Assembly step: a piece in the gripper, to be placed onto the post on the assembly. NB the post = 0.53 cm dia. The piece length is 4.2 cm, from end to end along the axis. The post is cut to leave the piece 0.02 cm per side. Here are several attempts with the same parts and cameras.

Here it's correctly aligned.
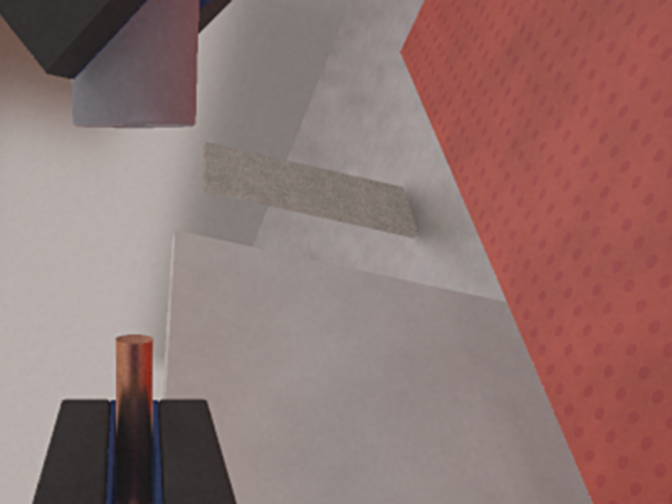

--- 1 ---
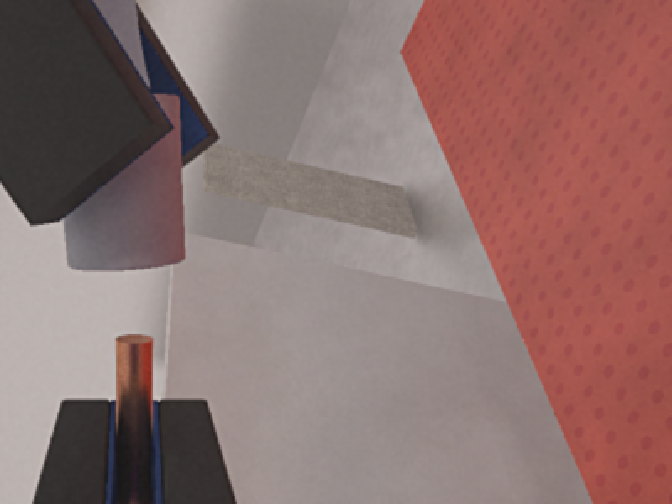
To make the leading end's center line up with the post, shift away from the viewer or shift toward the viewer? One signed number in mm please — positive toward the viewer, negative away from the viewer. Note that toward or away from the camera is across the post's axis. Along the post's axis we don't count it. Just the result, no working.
-2.4

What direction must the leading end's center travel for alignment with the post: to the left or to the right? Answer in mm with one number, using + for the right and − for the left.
+1.1
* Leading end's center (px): (126, 262)
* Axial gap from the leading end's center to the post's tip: 10.9 mm

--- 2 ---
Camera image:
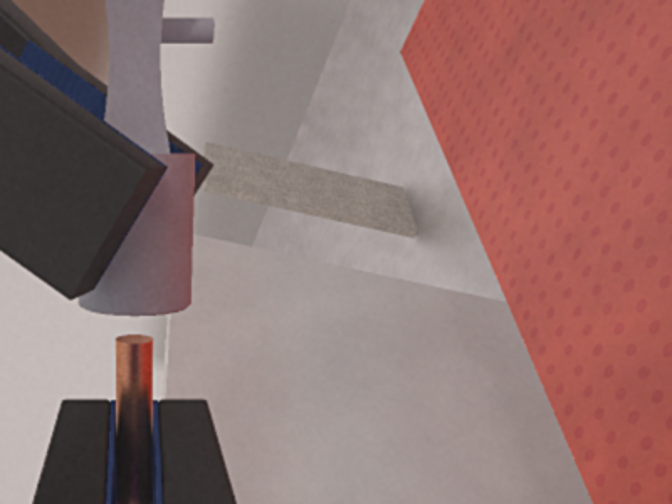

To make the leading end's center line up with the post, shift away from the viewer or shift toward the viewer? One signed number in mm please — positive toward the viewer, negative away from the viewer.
+0.1

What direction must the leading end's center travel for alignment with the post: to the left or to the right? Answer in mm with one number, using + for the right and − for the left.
0.0
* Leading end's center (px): (134, 304)
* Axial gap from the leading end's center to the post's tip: 4.9 mm

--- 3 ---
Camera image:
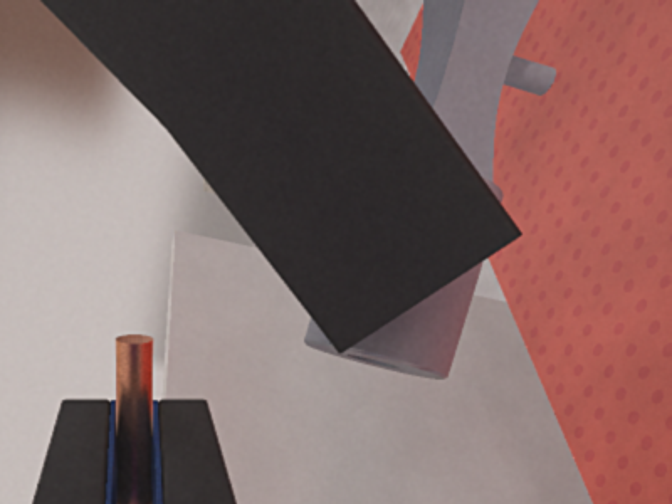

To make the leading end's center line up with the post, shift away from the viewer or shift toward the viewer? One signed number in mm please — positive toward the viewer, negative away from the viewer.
-17.2

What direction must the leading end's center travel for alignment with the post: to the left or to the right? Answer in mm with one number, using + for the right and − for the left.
-29.3
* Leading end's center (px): (372, 361)
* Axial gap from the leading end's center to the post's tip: 2.9 mm

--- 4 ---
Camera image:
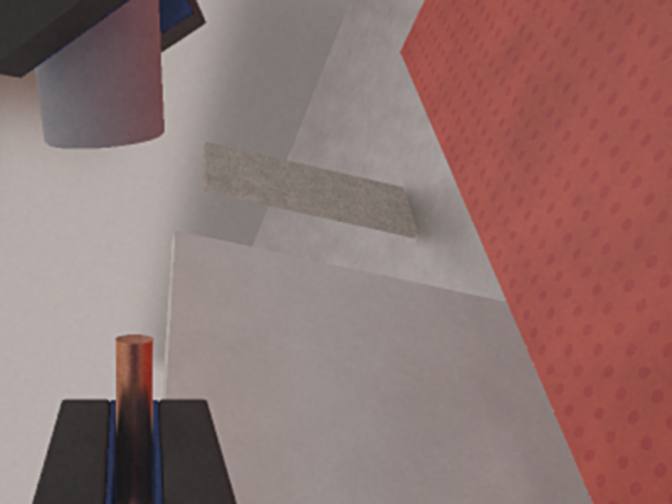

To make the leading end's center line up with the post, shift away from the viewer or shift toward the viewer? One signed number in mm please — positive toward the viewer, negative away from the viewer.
+1.4

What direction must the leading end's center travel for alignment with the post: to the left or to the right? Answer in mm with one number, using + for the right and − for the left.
+3.8
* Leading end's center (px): (104, 137)
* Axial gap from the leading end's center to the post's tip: 26.5 mm

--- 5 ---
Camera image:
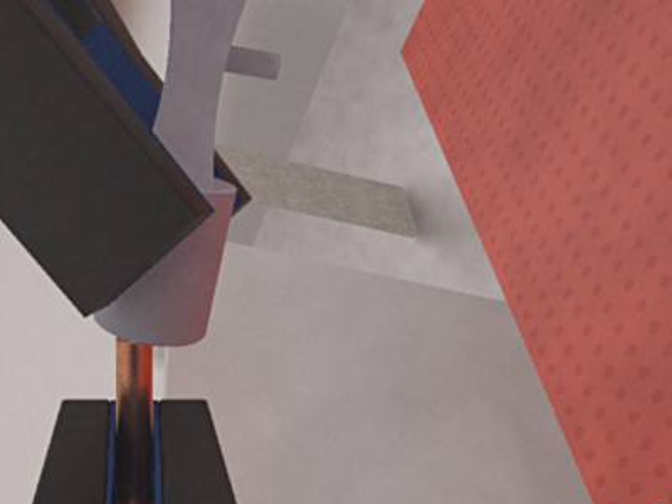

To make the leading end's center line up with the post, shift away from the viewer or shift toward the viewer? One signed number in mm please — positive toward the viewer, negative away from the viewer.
-1.5

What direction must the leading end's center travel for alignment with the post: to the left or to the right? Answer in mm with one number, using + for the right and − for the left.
-2.1
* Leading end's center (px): (149, 324)
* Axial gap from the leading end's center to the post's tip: 2.4 mm

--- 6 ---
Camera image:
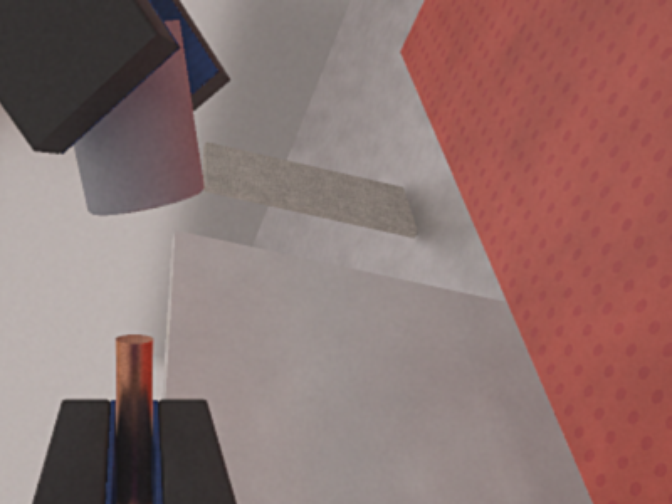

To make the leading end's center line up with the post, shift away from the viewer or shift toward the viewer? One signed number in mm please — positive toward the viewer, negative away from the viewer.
+0.1

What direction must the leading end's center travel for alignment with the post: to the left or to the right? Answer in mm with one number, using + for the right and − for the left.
-1.5
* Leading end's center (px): (146, 200)
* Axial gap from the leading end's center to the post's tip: 18.7 mm
